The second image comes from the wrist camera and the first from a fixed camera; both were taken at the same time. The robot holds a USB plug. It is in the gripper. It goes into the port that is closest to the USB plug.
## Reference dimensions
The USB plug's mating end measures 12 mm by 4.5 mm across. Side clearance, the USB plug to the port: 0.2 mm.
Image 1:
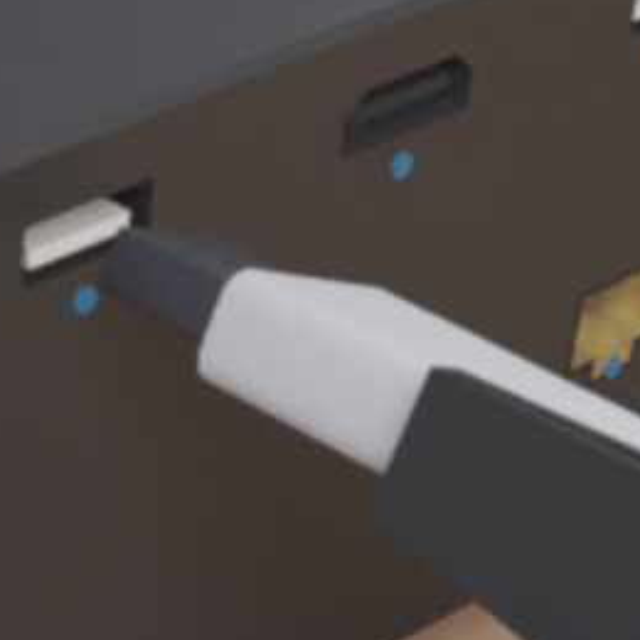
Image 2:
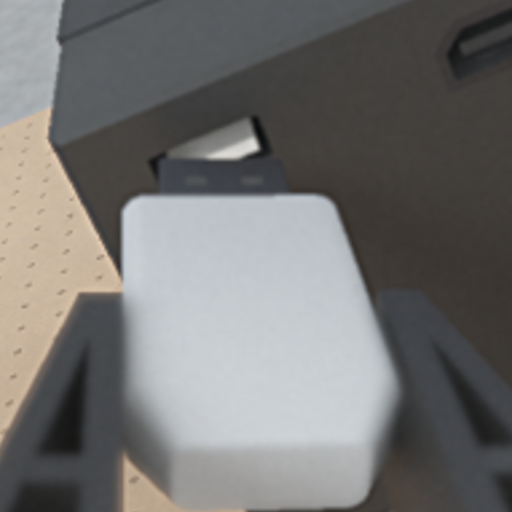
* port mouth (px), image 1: (88, 233)
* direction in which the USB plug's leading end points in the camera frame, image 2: [0.00, -0.39, 0.92]
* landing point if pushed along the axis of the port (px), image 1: (94, 226)
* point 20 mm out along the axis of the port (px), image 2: (224, 250)
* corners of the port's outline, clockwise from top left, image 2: (146, 159), (257, 113), (274, 153), (165, 198)
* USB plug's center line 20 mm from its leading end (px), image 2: (236, 275)
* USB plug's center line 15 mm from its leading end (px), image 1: (323, 347)
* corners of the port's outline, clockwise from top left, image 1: (26, 228), (154, 177), (148, 238), (21, 290)

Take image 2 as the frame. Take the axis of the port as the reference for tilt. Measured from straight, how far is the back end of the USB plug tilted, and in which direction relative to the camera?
2°, toward the camera

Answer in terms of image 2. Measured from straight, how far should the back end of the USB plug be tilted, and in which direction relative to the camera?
2°, away from the camera
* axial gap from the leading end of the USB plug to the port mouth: 6 mm

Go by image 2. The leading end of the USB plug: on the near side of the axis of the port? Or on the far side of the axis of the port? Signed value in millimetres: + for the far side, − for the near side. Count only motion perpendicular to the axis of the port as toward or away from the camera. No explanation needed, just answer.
0
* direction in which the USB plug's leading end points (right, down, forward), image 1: [-0.69, -0.42, 0.58]
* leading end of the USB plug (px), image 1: (159, 262)
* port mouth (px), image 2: (210, 156)
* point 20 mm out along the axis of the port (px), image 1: (298, 352)

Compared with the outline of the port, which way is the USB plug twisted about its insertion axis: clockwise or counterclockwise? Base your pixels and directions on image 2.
It's twisted clockwise.

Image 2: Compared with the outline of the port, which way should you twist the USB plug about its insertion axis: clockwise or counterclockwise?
Twist it counterclockwise.
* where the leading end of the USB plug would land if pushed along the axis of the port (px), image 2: (214, 152)
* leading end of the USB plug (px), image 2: (218, 178)
